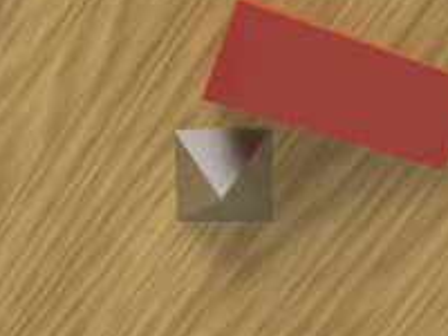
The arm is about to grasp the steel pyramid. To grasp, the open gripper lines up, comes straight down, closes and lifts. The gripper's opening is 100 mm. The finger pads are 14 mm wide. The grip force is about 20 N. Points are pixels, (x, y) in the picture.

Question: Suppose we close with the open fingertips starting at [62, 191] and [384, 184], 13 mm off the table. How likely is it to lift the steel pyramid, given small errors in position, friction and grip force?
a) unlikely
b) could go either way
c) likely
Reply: b
